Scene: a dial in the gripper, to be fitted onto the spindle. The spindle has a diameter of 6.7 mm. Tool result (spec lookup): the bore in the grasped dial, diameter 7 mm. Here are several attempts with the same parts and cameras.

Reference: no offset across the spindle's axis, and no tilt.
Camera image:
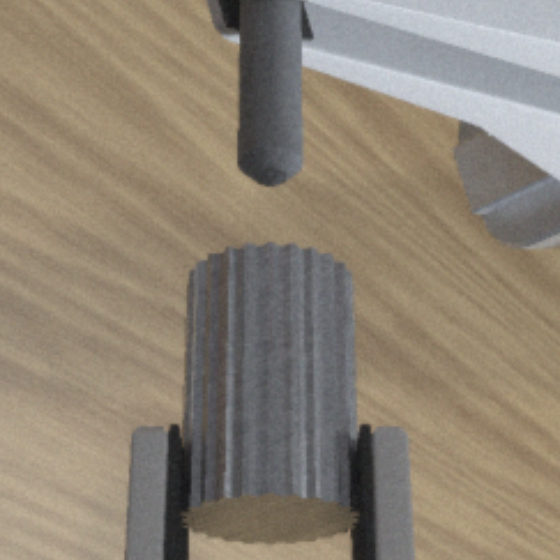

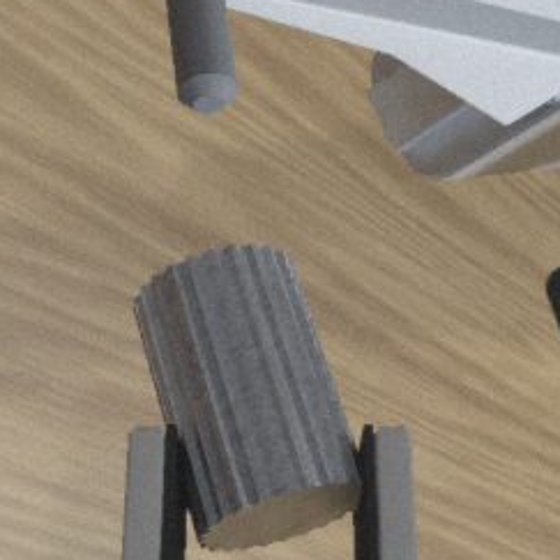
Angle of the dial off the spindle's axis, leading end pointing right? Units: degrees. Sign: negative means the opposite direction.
-9.1

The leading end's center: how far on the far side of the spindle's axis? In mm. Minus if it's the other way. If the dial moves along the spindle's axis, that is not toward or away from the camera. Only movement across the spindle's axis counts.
-4
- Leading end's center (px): (213, 287)
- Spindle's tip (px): (209, 104)
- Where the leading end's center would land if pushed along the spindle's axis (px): (188, 84)
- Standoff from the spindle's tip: 24 mm

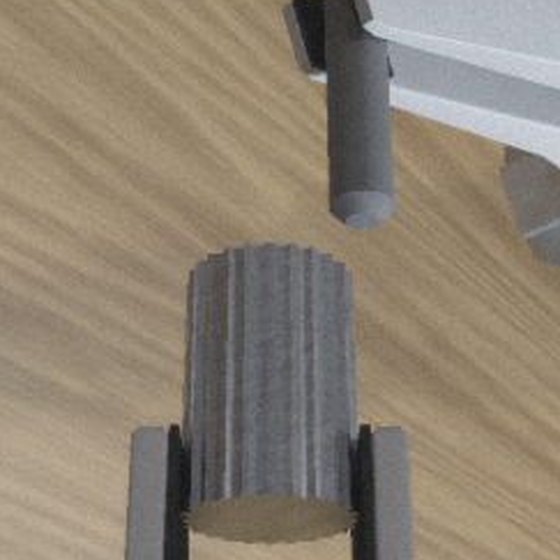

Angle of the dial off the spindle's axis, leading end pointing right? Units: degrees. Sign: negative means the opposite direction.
0.0

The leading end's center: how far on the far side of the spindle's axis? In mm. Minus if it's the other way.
-2
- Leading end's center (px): (270, 281)
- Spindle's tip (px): (362, 221)
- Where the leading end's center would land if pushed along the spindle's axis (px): (270, 214)
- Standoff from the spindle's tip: 8 mm

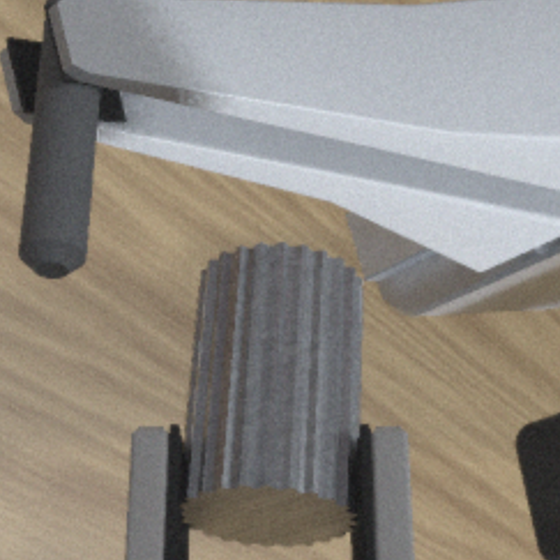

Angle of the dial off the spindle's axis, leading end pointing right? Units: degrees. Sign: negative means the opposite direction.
+3.3
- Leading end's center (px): (281, 285)
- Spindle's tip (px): (51, 270)
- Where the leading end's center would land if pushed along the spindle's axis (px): (281, 271)
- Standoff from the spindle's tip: 2 mm

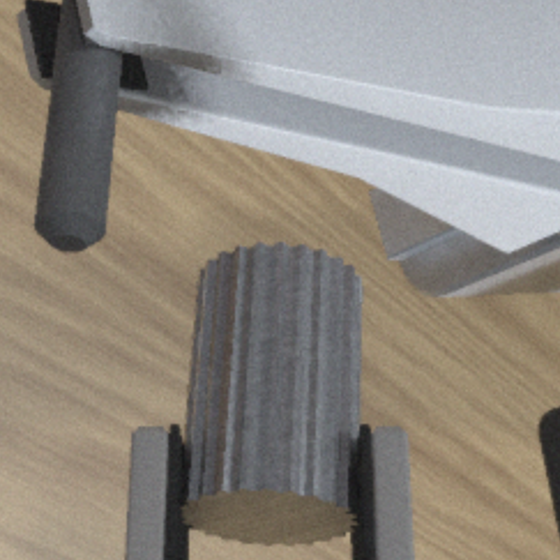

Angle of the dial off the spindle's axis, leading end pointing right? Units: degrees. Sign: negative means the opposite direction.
+1.8

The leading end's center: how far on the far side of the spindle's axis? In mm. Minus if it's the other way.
+4
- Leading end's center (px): (280, 283)
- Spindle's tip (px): (68, 243)
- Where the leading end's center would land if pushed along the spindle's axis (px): (280, 278)
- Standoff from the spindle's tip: 1 mm

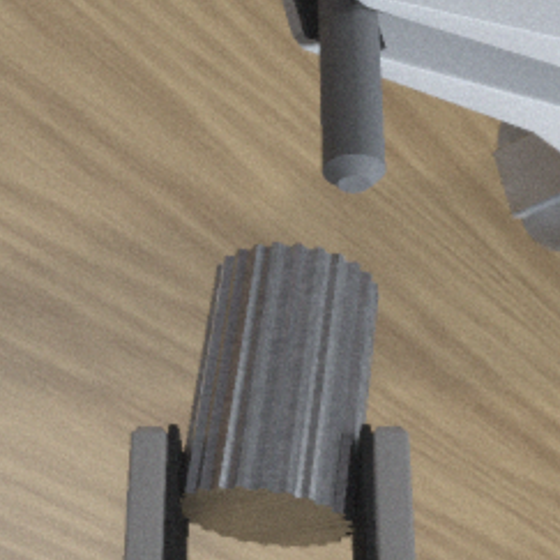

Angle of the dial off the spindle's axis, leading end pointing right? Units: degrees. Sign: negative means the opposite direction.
+7.5

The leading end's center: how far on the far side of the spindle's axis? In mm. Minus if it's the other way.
-3
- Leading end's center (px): (296, 285)
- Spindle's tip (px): (354, 184)
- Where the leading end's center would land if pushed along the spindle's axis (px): (295, 169)
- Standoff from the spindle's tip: 13 mm

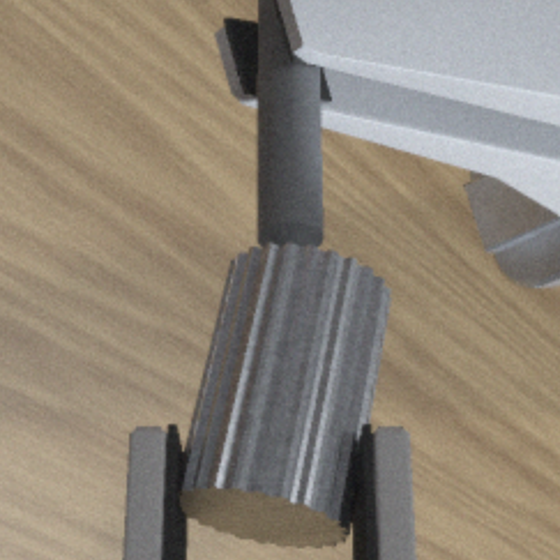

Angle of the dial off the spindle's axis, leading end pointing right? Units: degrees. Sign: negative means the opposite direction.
+11.4

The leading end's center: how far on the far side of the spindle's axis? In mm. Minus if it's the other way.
0
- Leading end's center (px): (309, 284)
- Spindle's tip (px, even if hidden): (290, 253)
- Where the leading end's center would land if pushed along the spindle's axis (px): (308, 250)
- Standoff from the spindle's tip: 4 mm

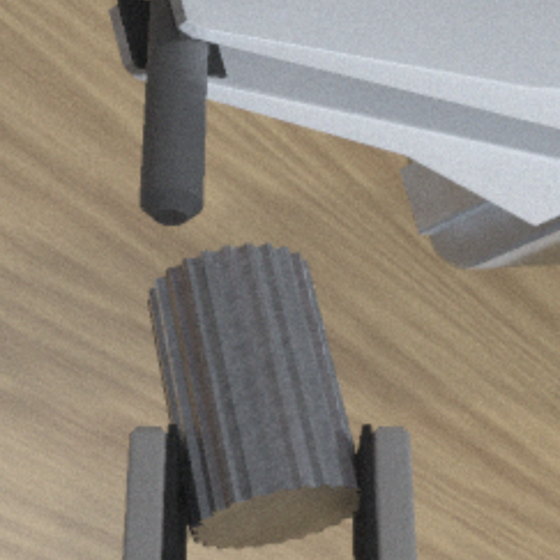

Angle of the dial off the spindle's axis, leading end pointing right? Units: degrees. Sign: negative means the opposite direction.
-11.8

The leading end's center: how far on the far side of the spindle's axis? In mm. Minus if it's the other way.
-4
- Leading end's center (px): (228, 285)
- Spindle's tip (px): (170, 218)
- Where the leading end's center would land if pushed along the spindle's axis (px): (230, 199)
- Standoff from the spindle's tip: 10 mm
